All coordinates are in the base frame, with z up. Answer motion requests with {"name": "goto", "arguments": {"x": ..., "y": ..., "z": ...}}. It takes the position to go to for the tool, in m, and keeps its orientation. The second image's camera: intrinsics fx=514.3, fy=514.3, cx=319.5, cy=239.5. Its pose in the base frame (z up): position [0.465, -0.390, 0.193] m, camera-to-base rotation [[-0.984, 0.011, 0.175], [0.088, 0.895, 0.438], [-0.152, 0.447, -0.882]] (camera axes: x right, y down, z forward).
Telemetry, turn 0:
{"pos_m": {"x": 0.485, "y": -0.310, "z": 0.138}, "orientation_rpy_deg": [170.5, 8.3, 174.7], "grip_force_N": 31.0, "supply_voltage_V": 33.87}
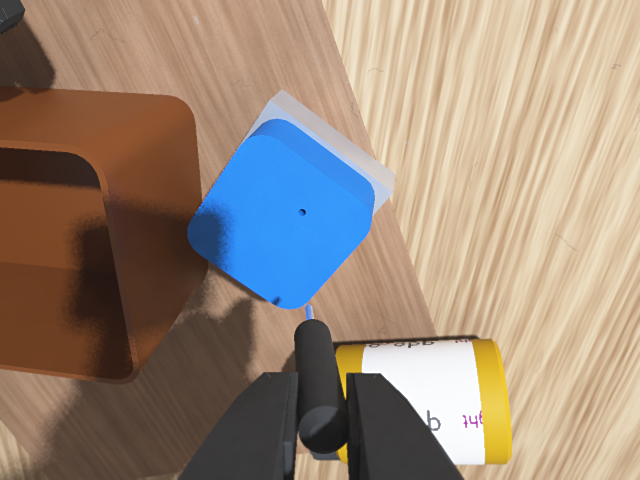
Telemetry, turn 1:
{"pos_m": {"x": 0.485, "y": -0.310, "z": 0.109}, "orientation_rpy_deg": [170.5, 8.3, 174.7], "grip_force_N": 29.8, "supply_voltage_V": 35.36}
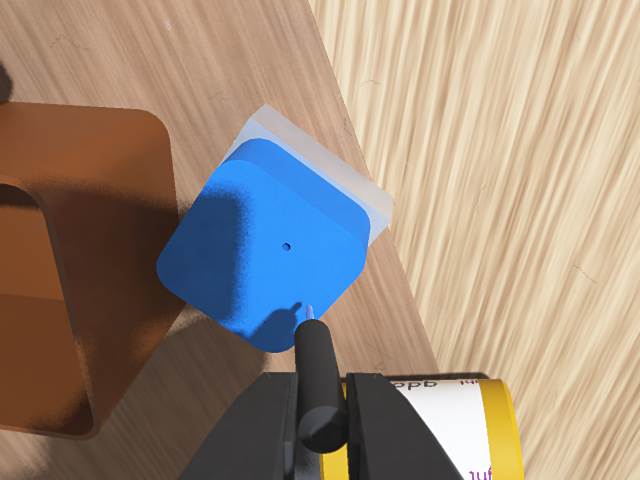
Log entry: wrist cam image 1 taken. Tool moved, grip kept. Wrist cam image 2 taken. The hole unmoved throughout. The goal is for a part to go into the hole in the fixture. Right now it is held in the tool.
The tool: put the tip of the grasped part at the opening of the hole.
{"name": "goto", "arguments": {"x": 0.492, "y": -0.327, "z": 0.101}}
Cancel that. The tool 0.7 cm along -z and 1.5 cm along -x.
{"name": "goto", "arguments": {"x": 0.470, "y": -0.310, "z": 0.102}}
